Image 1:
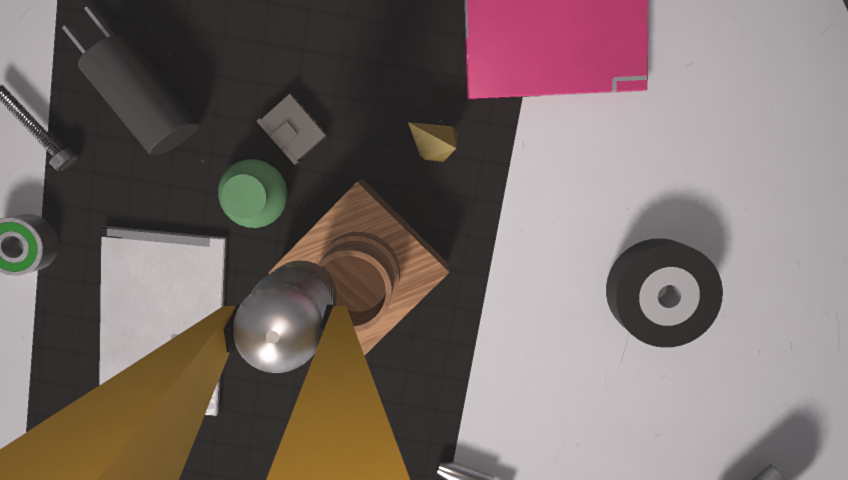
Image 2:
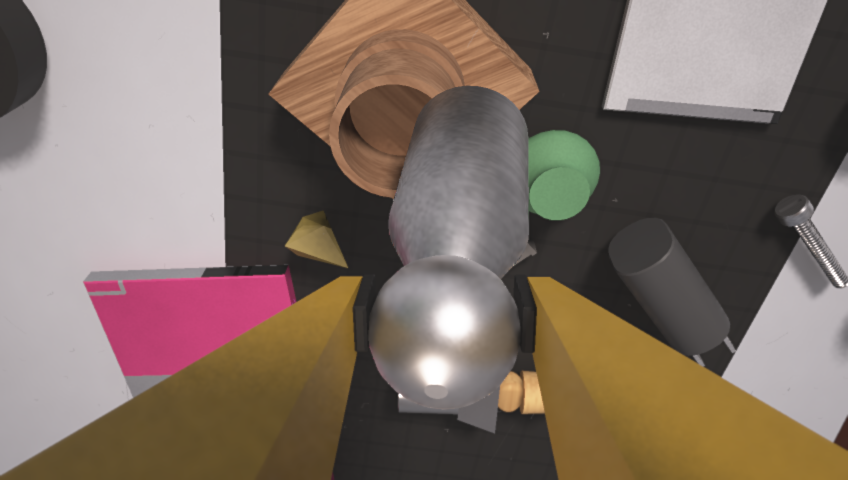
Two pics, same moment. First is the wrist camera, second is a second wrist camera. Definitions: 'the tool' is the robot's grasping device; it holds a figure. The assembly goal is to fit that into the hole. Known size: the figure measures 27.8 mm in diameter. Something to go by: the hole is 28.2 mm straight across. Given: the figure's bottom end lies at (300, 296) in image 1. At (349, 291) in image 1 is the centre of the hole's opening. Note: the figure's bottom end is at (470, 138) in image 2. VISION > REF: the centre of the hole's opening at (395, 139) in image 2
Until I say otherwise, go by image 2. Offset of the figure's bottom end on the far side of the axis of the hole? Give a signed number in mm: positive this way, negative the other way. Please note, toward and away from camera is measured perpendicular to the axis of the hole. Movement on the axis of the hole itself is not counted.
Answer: -2.1
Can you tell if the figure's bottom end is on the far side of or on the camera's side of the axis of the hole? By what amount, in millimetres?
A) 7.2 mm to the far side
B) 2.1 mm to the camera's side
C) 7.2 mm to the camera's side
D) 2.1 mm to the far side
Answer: B
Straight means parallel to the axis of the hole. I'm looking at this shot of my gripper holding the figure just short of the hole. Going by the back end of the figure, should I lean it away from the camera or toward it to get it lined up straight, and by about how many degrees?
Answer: Toward the camera, 7°
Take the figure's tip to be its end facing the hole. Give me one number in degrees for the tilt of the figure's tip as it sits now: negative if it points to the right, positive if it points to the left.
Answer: -5°
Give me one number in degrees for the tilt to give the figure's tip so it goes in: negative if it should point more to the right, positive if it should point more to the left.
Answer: +5°
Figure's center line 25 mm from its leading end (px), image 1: (293, 306)
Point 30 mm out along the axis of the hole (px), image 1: (339, 312)
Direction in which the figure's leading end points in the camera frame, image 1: [-0.10, -0.05, 0.99]
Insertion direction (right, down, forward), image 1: [0.00, -0.16, 0.99]
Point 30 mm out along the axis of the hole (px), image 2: (385, 196)
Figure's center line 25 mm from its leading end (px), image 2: (462, 195)
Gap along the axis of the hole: 2.1 mm
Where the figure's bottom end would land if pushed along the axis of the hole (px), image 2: (470, 134)
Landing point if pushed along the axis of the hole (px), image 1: (301, 294)
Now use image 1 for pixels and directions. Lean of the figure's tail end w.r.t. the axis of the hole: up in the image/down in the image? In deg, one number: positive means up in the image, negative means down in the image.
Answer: 6
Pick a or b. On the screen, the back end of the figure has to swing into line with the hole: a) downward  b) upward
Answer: a
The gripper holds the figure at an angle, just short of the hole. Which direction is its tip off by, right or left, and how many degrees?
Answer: Left, 6 degrees
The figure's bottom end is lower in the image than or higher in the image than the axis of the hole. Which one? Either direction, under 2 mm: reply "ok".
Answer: ok
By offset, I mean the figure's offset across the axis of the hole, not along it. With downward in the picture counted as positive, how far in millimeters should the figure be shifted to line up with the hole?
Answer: -1.2 mm
